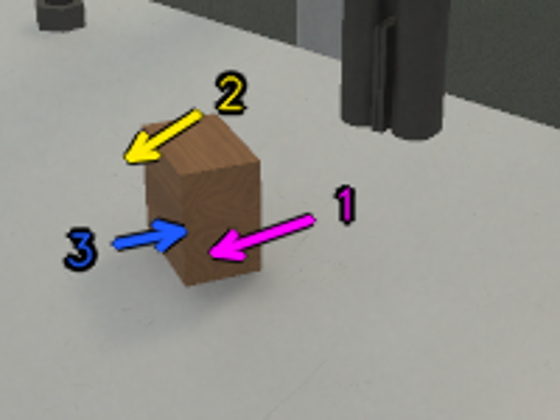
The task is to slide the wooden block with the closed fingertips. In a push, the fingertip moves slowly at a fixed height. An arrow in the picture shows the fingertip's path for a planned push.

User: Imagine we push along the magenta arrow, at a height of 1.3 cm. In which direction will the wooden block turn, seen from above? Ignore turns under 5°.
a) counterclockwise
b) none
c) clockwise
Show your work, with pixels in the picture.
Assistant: The push goes from (309, 219) to (215, 252).
In the picture, it goes mostly left.
The center of mass is at (201, 197). Projected to the push's height, it's at (202, 219).
The push's line passes below the center of mass.
Pushing left, below the center of mass, turns it clockwise.
Answer: c
